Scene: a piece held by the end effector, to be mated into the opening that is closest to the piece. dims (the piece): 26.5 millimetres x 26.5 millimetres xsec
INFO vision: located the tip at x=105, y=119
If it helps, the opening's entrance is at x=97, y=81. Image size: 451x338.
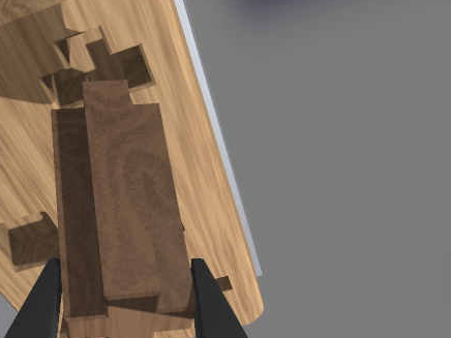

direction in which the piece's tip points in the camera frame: [-0.13, -0.86, 0.48]
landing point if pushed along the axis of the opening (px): x=103, y=79
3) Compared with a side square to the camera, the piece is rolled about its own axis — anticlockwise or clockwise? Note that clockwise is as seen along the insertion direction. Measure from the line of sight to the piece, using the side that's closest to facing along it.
clockwise
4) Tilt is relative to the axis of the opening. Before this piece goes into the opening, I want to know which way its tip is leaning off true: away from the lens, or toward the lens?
Toward the lens
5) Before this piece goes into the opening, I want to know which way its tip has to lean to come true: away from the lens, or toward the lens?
Away from the lens
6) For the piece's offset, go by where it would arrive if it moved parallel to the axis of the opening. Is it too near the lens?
Yes
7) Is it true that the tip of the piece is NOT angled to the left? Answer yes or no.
no
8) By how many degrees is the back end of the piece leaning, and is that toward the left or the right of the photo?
3.8°, toward the right.
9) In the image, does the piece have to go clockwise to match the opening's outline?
No.
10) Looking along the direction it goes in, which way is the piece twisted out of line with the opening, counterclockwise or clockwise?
It's twisted 20.2° clockwise out of line.
